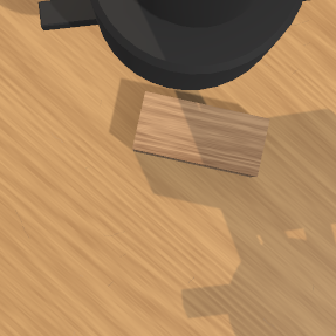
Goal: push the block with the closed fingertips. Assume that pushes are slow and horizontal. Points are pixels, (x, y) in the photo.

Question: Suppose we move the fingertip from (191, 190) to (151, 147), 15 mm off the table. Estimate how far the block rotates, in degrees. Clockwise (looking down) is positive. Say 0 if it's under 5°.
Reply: 11
